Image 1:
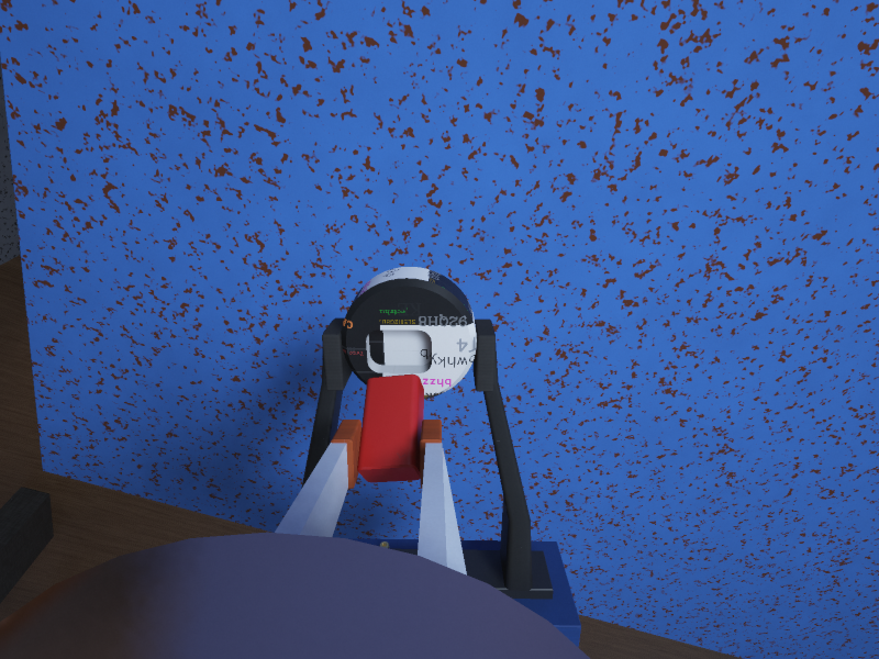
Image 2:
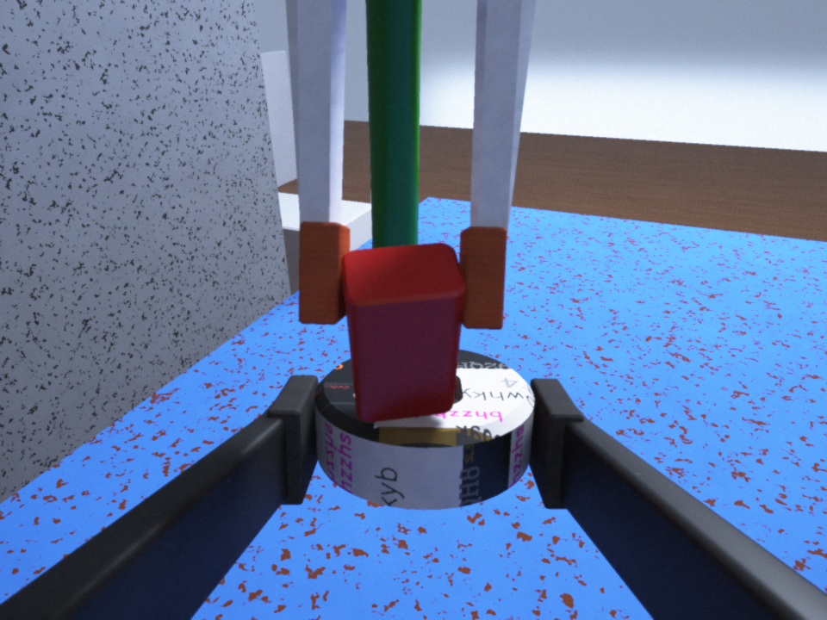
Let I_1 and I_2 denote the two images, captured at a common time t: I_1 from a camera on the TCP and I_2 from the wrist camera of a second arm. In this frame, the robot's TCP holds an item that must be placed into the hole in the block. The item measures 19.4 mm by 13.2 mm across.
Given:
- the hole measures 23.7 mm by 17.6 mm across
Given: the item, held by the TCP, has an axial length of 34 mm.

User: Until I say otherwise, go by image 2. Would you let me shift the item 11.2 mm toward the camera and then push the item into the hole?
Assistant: No. That move goes the wrong way. Swing the item's tail end 28.6 degrees away from the camera, pivoting on its tip. Turn it 9.5 degrees clockwise, as seen from its tail end. Shift the item 11.2 mm away from the camera. Then push it straight in.

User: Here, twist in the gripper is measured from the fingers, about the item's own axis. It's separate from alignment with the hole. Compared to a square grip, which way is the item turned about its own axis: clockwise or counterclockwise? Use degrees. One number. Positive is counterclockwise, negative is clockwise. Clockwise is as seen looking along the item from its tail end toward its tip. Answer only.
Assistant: 9.8

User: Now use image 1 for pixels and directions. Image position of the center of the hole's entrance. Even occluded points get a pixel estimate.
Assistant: [399, 352]

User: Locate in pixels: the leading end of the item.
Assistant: [396, 384]

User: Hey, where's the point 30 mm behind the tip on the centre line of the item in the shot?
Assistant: [390, 463]

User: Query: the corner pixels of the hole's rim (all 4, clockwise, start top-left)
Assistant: [365, 329], [431, 330], [431, 373], [368, 372]

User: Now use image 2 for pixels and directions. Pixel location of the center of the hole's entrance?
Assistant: [408, 386]

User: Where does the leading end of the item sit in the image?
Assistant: [402, 392]

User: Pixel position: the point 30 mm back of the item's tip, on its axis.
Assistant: [402, 286]

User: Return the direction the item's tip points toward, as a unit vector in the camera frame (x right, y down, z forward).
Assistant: [-0.01, 0.69, 0.73]

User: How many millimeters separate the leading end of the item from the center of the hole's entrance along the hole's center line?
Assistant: 4.0 mm

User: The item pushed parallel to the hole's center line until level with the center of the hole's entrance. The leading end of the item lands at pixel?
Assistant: [402, 410]

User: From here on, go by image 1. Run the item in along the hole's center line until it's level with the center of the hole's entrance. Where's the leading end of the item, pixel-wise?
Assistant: [397, 378]
